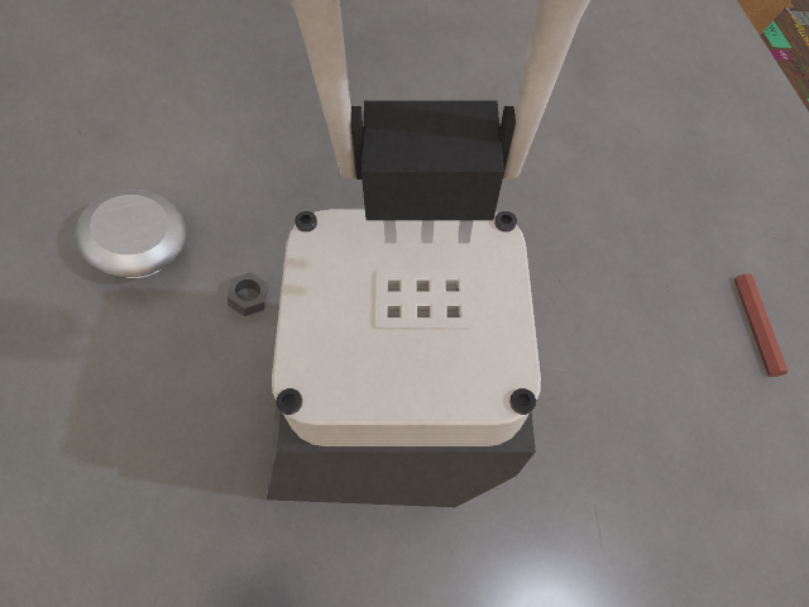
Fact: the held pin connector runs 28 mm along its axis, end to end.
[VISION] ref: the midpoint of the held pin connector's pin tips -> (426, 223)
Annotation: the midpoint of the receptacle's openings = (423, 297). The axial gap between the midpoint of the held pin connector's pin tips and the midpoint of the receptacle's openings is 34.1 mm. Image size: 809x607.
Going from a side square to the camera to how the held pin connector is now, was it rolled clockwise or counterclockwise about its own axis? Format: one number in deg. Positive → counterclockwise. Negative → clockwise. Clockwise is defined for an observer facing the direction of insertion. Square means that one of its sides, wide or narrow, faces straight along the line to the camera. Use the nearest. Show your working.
Across its tip, its midline runs from (385, 223) to (468, 223)
Square to the camera, that would run from (385, 221) to (468, 225)
So it's rolled about 4° counterclockwise
=> 4

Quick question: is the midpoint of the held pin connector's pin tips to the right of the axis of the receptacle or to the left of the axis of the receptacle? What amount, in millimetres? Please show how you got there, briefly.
Tip at (426, 223), receptacle at (423, 297)
Gap along the axis ≈ 34.1 mm
Pushed straight in, it lands at (422, 296)
Its miss has a component of 0.7 px left
Scale that way ≈ 3.68 px/mm
Offset = 0.7 / 3.68 = 0.2 mm
=> left, 0.2 mm
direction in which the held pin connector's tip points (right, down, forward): [0.00, 0.46, 0.89]
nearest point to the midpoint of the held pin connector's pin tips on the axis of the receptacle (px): (427, 225)
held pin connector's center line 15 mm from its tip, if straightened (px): (429, 179)
